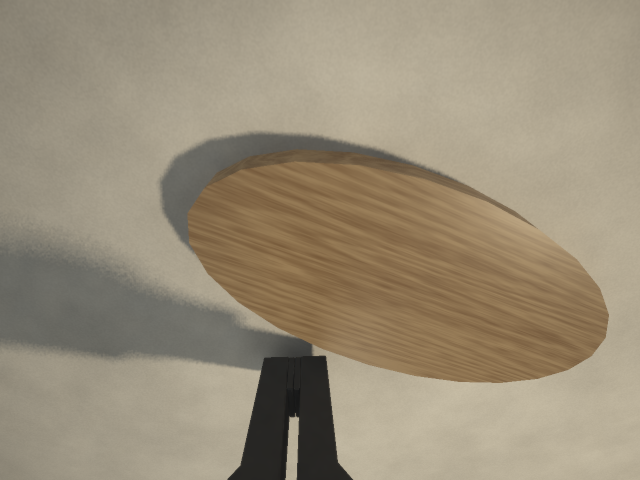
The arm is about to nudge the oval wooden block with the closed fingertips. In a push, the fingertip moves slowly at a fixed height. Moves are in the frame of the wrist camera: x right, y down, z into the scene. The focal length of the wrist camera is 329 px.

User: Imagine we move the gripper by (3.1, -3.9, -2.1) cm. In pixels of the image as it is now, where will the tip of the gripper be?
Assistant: (383, 280)

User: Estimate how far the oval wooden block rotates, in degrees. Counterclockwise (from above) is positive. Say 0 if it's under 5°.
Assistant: -10
